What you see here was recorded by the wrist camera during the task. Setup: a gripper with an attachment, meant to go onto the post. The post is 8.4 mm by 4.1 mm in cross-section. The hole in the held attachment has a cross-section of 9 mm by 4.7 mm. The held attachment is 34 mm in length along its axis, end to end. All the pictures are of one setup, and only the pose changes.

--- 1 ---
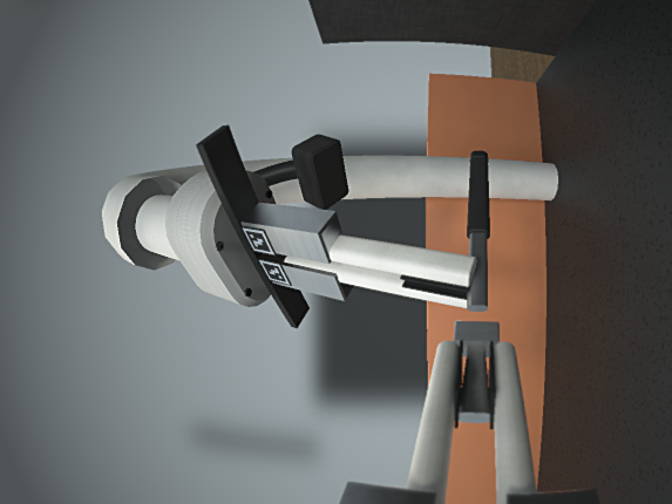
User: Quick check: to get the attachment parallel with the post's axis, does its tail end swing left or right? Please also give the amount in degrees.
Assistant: 0 degrees
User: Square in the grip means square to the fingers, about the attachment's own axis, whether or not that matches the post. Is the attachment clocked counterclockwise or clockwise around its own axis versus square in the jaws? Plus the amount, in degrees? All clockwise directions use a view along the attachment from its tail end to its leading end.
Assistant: 0 degrees
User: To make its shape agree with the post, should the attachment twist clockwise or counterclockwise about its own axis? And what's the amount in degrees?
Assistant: 0 degrees
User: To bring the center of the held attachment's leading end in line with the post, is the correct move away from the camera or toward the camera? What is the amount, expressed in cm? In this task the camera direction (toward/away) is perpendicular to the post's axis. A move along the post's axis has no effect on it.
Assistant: 0.0 cm
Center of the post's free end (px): (477, 308)
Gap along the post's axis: 1.0 cm

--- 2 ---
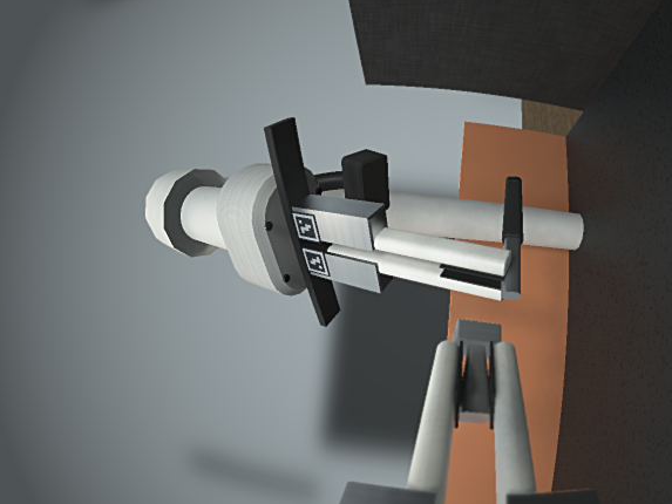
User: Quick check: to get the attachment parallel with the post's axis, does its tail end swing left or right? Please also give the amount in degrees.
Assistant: 5 degrees left
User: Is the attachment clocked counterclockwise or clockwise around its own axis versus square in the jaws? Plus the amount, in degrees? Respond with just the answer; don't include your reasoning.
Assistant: 11 degrees clockwise
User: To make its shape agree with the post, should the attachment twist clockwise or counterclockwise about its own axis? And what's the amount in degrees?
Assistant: 11 degrees counterclockwise
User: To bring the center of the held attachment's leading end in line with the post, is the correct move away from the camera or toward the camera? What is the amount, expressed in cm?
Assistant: 0.0 cm
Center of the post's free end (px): (510, 295)
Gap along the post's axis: 2.1 cm

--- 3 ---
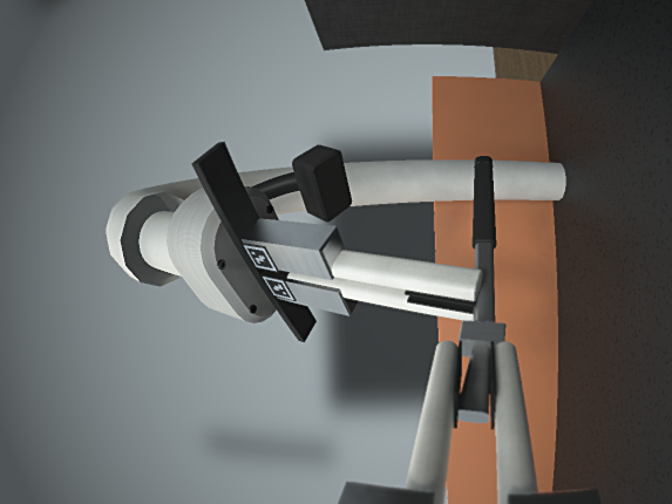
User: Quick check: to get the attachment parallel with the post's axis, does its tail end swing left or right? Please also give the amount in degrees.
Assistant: 5 degrees right
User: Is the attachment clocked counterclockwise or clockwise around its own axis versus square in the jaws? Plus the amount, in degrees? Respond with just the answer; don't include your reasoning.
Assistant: 2 degrees counterclockwise
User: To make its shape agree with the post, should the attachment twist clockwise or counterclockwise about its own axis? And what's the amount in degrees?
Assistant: 0 degrees
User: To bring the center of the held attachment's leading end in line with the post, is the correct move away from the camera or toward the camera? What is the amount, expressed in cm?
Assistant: 0.0 cm
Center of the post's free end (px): (484, 323)
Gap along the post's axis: 0.3 cm

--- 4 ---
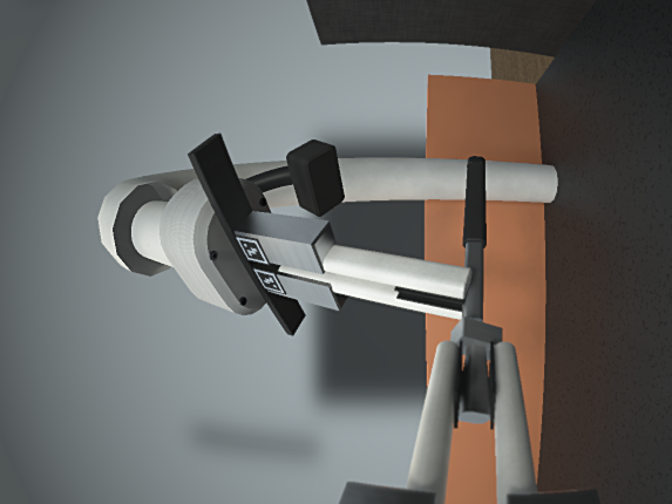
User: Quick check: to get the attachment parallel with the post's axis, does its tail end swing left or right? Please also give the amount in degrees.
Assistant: 0 degrees
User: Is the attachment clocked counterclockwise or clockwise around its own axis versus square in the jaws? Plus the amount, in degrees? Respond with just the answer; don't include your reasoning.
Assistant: 26 degrees clockwise
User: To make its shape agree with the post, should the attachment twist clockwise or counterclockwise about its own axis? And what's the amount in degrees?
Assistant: 26 degrees counterclockwise
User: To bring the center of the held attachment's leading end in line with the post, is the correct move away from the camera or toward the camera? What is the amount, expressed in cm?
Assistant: 0.1 cm away
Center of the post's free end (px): (472, 321)
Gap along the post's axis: 0.5 cm

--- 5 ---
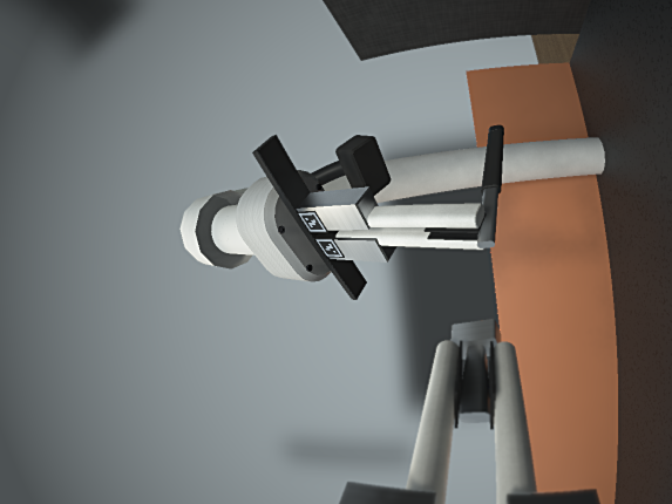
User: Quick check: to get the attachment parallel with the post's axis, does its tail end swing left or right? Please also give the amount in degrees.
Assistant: 4 degrees left
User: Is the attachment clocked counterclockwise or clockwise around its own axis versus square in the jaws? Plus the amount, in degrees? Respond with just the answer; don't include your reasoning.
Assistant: 16 degrees counterclockwise
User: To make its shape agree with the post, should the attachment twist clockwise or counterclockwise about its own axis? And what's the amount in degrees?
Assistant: 2 degrees clockwise
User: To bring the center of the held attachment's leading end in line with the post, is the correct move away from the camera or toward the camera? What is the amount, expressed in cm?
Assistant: 0.0 cm
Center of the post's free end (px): (485, 244)
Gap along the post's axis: 4.6 cm

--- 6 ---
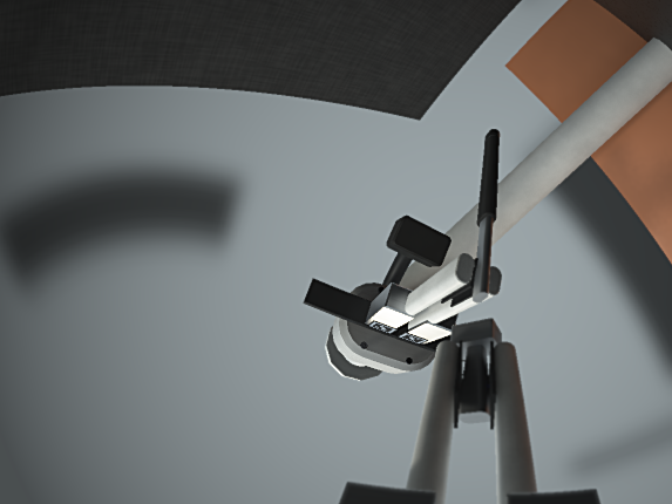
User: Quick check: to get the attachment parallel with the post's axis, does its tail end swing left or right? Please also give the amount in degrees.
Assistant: 3 degrees left
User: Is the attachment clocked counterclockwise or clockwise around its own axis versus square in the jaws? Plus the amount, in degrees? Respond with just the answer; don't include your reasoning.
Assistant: 21 degrees counterclockwise
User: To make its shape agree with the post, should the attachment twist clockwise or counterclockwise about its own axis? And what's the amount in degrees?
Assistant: 37 degrees counterclockwise
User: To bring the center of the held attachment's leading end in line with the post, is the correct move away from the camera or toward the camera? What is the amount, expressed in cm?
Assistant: 0.0 cm
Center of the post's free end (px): (480, 297)
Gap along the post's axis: 1.5 cm

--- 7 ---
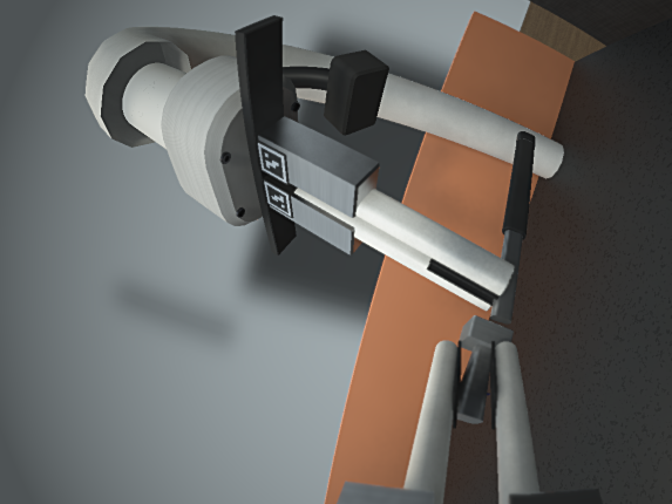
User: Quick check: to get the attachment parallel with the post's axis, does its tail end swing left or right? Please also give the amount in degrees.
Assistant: 3 degrees right
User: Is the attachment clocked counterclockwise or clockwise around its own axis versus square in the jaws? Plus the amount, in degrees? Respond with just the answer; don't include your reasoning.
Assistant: 23 degrees clockwise
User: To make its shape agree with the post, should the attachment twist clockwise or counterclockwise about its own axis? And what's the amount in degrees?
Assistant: 4 degrees counterclockwise
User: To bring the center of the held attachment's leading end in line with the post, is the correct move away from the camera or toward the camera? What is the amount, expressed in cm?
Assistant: 0.1 cm away
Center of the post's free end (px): (500, 319)
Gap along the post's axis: 0.5 cm
